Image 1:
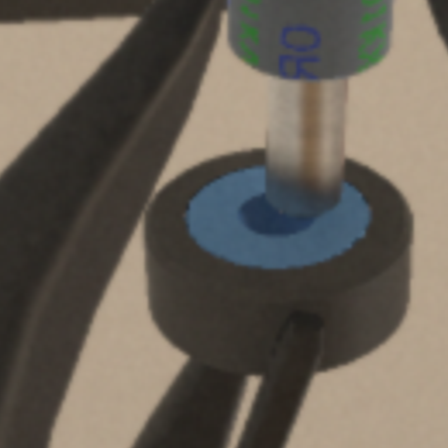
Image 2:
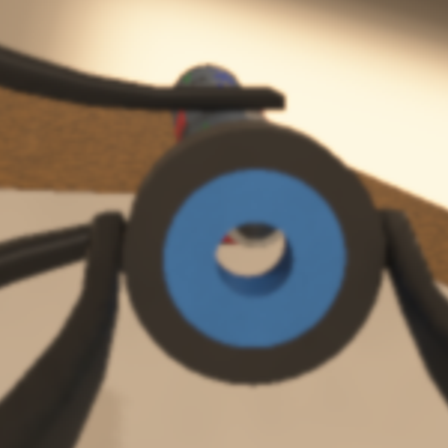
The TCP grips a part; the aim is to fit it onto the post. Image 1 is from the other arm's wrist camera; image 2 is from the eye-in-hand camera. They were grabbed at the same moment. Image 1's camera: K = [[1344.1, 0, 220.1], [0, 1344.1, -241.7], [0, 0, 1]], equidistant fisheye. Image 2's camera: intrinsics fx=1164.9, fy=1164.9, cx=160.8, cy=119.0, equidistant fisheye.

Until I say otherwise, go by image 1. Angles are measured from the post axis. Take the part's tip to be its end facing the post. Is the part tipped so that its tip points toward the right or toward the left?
Its tip points toward the left.
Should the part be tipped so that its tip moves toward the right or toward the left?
Its tip should move toward the right.
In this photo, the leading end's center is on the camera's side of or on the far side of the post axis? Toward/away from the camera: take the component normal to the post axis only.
camera's side
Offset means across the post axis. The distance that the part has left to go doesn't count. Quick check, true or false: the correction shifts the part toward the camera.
False
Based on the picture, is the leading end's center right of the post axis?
no
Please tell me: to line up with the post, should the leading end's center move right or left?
right
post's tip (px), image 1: (302, 203)
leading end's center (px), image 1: (277, 213)
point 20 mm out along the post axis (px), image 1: (296, 349)
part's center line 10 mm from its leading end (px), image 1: (278, 290)
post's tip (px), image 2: (257, 217)
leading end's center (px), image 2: (248, 240)
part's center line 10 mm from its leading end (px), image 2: (254, 259)
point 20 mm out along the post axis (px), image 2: (276, 261)
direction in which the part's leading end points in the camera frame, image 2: [0.01, -0.09, 1.00]
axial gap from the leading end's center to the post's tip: 1 mm
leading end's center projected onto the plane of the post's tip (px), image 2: (247, 239)
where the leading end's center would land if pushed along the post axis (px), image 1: (277, 208)
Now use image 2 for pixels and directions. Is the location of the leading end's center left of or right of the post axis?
left
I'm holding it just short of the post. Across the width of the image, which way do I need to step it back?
To the right.
